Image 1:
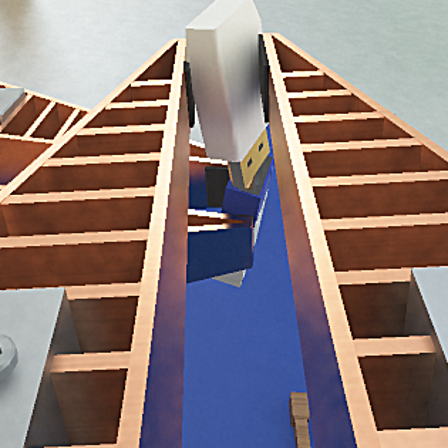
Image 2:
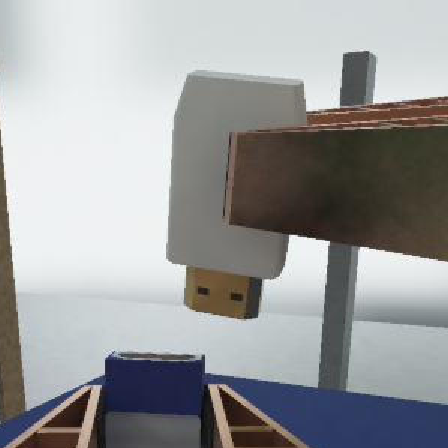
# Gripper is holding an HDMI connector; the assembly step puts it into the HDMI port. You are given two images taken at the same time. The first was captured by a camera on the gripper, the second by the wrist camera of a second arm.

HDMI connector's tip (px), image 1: [249, 169]
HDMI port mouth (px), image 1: [251, 171]
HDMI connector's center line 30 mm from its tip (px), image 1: [226, 49]
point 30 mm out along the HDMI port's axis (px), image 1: [275, 64]
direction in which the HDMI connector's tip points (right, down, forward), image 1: [0.17, 0.87, 0.46]
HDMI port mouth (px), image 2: [156, 356]
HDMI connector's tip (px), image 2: [220, 310]
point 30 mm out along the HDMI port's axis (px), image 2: [159, 188]
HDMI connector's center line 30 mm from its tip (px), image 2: [239, 136]
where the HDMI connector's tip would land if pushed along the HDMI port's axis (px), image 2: [218, 358]
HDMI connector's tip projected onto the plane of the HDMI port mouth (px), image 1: [242, 199]

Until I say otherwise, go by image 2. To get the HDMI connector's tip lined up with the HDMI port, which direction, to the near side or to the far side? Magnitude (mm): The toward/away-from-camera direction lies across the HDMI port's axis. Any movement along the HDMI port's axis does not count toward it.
0 mm

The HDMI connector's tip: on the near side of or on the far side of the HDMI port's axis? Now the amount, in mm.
0 mm

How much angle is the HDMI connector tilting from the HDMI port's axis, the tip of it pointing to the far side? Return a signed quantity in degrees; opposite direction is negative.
18.5

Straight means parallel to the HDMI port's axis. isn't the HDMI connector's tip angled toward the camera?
no

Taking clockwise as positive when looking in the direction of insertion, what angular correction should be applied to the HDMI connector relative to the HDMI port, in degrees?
-10.7°

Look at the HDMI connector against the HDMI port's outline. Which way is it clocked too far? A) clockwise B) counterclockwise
A

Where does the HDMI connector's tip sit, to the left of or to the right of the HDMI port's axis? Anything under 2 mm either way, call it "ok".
right

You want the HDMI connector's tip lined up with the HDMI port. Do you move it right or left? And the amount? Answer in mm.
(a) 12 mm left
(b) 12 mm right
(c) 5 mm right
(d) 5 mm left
a

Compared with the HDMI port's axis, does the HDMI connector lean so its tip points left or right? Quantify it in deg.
left, 2.4°
